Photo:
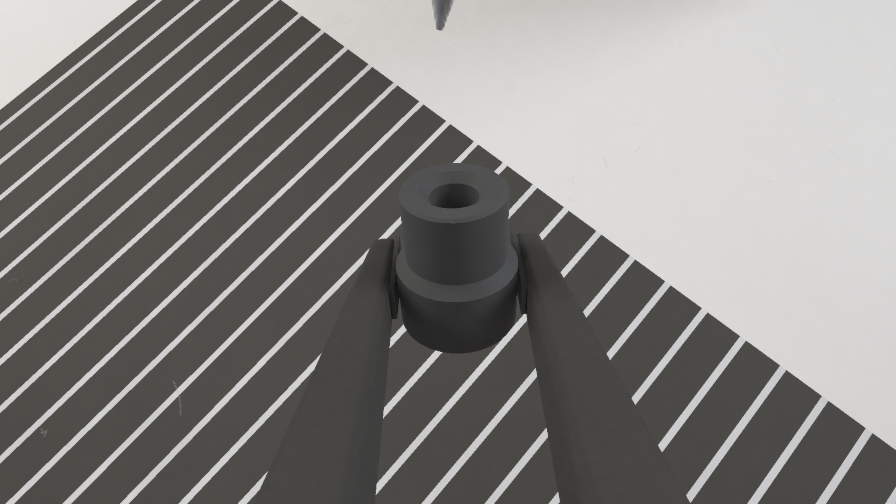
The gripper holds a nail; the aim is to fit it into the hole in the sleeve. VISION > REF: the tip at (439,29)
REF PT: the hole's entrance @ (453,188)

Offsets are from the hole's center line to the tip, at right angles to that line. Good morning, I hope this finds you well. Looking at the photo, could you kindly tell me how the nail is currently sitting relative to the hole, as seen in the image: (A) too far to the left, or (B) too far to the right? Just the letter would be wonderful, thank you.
A
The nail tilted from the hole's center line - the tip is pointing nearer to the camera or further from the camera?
Nearer
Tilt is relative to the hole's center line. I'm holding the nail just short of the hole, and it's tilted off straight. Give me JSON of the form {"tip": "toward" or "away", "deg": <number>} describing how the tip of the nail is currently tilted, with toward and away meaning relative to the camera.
{"tip": "toward", "deg": 4}
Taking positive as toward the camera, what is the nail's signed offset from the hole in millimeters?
-5 mm
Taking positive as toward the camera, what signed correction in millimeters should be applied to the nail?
+5 mm
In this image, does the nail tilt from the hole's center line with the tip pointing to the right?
No
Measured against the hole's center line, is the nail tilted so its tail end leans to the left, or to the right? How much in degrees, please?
Right, 9 deg
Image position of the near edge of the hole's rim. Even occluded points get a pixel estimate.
(454,203)
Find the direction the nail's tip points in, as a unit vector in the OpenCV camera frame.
[-0.11, 0.83, 0.55]
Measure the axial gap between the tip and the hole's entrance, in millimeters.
19 mm
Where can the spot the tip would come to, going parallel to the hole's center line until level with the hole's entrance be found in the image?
(446,169)
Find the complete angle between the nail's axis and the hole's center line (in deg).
10 deg
